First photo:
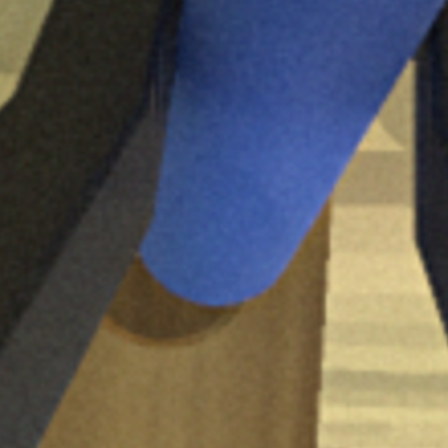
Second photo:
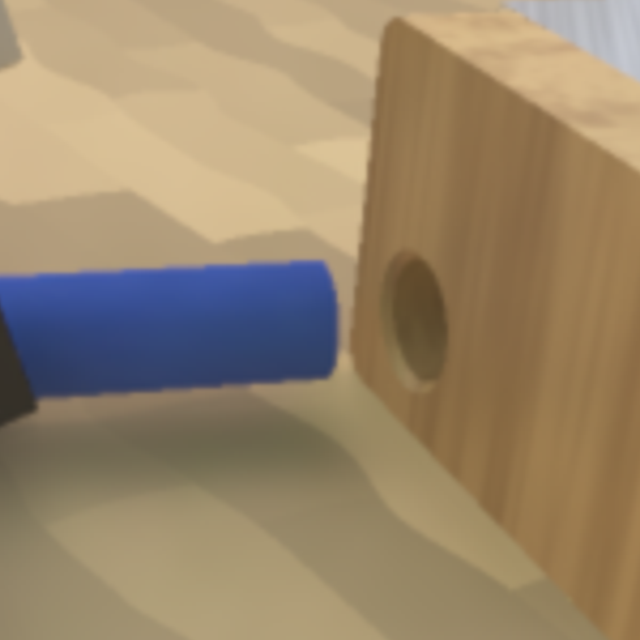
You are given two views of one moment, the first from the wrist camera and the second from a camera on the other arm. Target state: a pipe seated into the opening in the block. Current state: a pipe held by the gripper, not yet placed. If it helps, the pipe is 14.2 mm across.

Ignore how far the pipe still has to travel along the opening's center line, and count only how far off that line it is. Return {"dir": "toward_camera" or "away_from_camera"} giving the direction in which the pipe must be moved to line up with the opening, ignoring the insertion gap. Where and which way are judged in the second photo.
{"dir": "toward_camera"}

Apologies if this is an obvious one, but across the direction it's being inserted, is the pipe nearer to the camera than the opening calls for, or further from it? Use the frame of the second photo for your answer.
further

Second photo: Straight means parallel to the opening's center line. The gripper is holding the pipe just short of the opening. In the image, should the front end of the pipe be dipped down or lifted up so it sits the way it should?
up

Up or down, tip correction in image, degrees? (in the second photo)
Up 3°

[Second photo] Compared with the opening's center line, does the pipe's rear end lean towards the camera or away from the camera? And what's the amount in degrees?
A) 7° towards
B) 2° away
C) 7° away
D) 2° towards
C
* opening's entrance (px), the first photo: [163, 262]
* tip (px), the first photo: [215, 228]
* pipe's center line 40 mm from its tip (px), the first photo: [289, 44]
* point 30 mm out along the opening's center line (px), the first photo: [141, 153]
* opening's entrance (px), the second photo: [412, 321]
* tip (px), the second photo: [322, 320]
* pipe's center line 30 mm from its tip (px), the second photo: [70, 335]
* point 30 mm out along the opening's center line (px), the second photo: [174, 351]
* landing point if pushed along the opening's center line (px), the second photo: [393, 311]
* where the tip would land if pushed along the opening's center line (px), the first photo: [217, 257]

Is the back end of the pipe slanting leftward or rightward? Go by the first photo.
It slants rightward.
